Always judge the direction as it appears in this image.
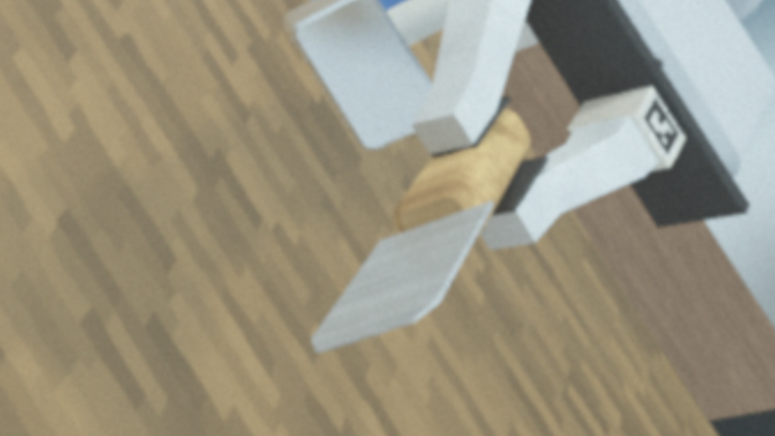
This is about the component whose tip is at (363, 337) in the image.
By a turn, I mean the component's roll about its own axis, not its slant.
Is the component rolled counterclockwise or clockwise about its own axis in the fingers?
counterclockwise
